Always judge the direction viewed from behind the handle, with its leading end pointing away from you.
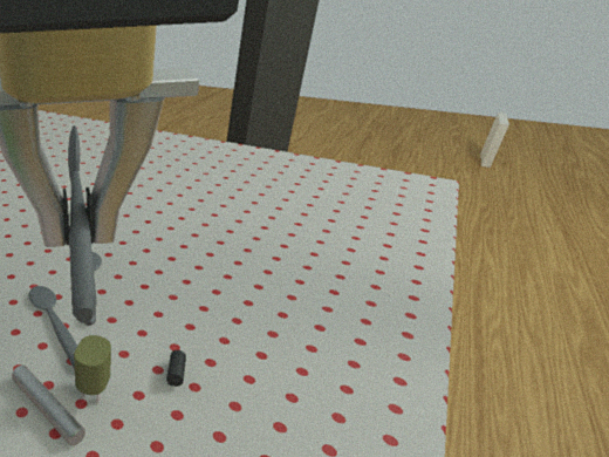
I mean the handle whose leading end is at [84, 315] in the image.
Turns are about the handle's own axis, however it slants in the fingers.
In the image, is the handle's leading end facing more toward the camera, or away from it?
Toward

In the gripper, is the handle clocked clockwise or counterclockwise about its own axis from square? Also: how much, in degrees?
5° counterclockwise
